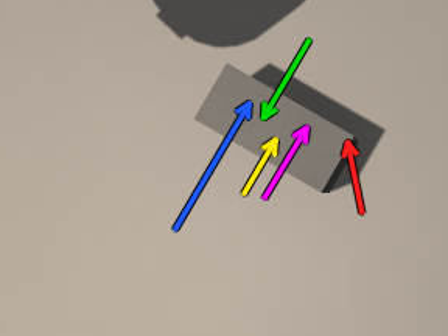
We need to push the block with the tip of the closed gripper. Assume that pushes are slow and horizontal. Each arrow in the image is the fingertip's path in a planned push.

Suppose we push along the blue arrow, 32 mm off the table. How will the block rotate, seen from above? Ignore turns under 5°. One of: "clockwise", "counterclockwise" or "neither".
clockwise
